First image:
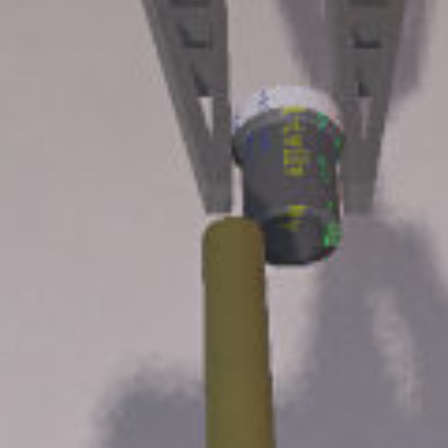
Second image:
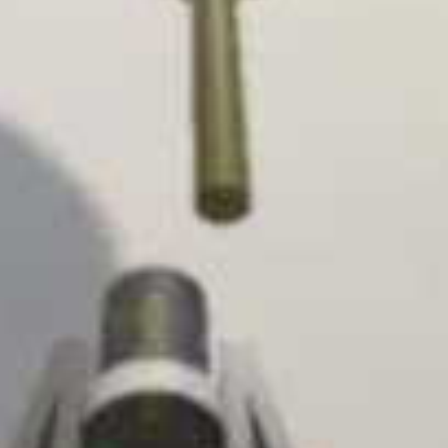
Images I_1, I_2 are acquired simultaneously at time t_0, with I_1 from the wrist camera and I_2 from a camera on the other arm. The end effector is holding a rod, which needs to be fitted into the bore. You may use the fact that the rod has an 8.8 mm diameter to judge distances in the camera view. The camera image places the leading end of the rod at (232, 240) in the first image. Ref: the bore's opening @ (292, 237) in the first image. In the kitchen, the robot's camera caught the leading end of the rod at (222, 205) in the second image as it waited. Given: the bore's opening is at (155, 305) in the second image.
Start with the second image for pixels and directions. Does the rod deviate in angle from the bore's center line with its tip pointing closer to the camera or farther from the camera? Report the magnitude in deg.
Farther, 11°
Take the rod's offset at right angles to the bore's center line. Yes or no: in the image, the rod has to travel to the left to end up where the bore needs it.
Yes
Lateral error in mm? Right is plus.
10.3 mm
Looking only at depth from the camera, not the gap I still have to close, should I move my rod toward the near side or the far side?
Toward the far side.
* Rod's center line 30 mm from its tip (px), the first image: (238, 393)
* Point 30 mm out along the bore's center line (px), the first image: (303, 404)
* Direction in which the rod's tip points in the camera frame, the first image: [-0.02, -0.77, 0.64]
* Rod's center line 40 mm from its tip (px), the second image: (215, 34)
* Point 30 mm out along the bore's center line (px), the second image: (157, 177)
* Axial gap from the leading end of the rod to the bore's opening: 0.0091 m
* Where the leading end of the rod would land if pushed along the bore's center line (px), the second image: (226, 247)
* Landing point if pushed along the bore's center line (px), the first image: (231, 190)
